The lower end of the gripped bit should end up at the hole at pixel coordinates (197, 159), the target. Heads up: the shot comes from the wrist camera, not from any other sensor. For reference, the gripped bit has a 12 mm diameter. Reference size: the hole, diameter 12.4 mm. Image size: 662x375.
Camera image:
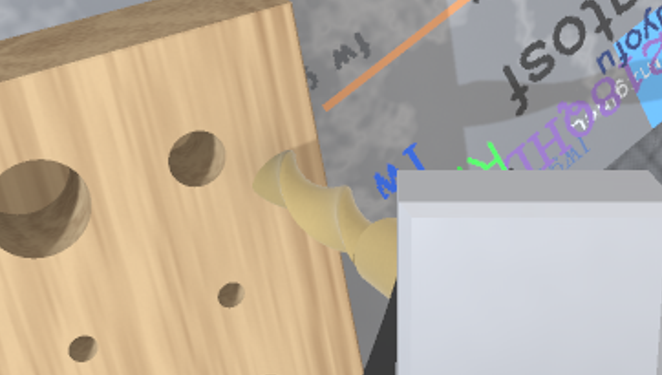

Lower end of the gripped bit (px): (273, 171)
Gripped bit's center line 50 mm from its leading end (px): (370, 240)
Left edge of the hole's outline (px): (168, 163)
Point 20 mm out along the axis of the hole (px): (226, 191)
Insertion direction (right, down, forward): [-0.42, -0.32, 0.85]
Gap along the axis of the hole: 2 mm
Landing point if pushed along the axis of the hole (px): (270, 168)
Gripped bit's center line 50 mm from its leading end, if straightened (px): (369, 261)

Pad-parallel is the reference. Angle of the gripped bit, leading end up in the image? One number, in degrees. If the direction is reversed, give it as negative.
1

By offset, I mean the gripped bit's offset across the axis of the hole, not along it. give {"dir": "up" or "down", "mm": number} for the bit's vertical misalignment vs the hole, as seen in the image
{"dir": "down", "mm": 5}

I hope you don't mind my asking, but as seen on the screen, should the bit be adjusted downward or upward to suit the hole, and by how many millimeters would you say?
Upward, 5 mm

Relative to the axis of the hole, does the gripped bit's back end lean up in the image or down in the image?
Up

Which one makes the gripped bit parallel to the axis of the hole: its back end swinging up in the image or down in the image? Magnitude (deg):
Down, 5 degrees
